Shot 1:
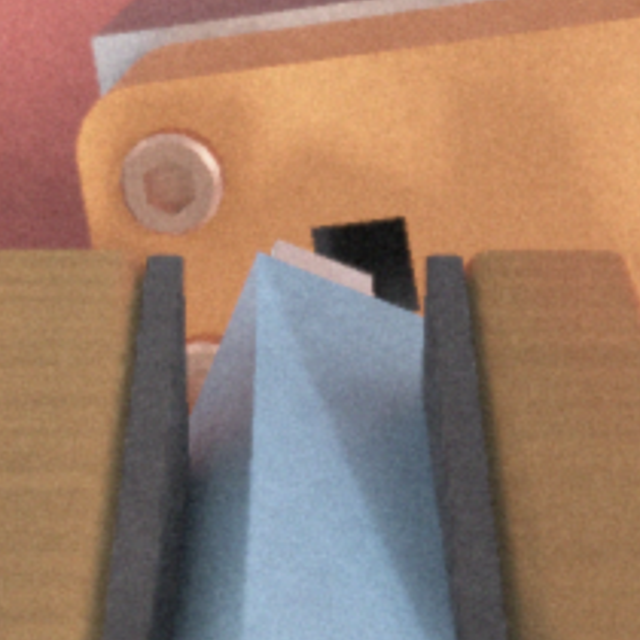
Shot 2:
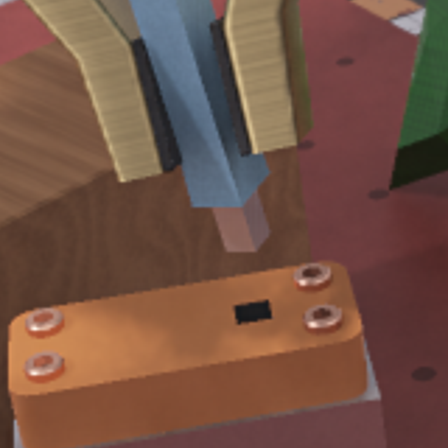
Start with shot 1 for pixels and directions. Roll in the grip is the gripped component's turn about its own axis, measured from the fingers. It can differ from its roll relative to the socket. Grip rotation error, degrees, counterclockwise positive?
-22°
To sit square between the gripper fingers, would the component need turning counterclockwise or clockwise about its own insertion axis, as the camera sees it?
Counterclockwise
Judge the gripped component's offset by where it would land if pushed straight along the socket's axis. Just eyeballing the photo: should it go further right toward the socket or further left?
It should go further right.
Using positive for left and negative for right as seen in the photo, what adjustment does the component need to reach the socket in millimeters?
-2.4 mm
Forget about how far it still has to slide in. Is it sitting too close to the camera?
Yes
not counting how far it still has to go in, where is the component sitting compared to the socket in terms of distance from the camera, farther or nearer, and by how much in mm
nearer, 2.6 mm
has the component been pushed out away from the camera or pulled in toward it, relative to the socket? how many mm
pulled in toward the camera, 2.6 mm
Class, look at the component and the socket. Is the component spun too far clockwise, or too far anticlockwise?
clockwise
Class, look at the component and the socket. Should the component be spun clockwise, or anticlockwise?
anticlockwise
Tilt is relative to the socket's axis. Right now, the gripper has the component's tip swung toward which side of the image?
Left
